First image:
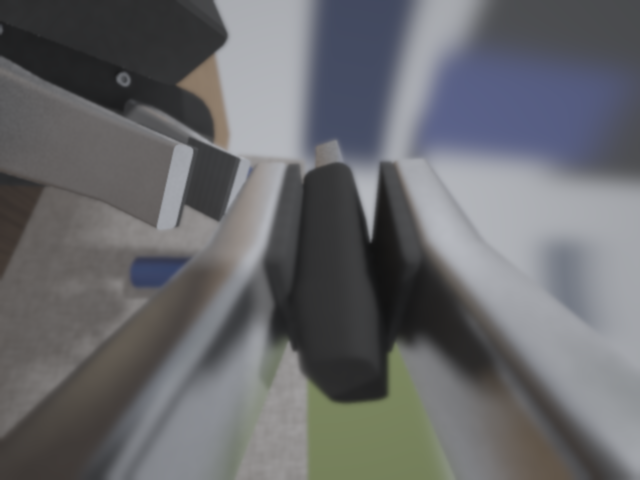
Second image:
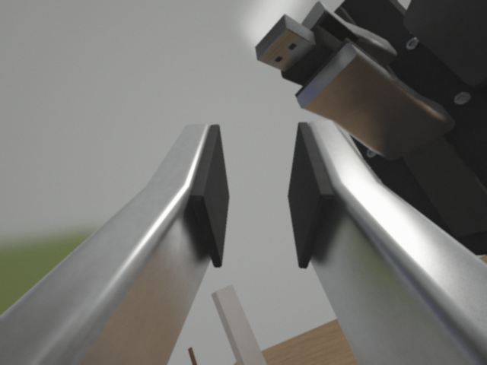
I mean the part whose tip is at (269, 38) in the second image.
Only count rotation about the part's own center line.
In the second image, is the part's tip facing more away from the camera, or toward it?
toward
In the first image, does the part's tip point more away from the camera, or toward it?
away
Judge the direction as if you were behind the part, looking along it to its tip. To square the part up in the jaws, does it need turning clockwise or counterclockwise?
clockwise
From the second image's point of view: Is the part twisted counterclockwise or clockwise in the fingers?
clockwise
